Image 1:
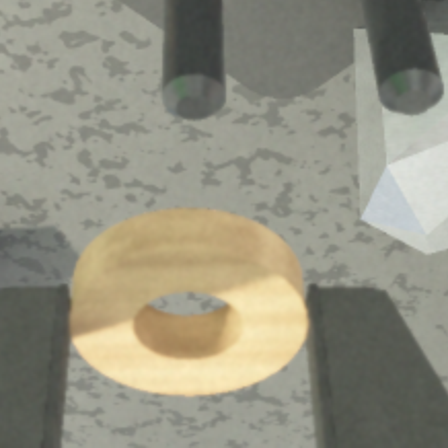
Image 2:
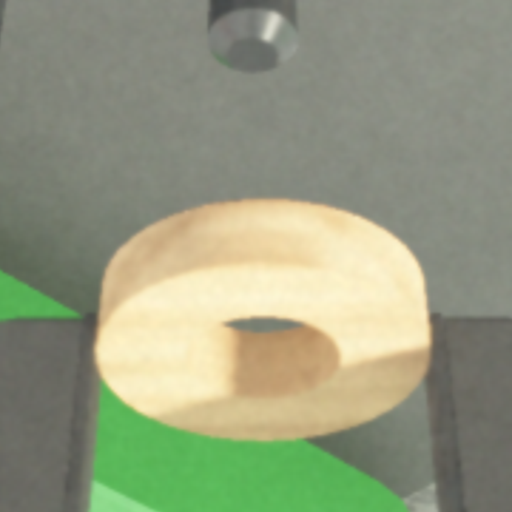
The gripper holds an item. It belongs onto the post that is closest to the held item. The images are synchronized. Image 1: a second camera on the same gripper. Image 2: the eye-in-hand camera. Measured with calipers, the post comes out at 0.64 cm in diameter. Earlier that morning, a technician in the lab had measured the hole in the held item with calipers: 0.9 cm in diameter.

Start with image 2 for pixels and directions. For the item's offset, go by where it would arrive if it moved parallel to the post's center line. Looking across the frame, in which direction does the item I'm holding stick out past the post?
To the right.
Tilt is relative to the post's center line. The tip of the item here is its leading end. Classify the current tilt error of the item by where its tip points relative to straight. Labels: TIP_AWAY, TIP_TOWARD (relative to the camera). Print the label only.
TIP_TOWARD
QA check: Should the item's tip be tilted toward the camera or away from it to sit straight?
The tip should be tilted 3° away from the camera.
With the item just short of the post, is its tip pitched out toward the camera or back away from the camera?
Out toward the camera
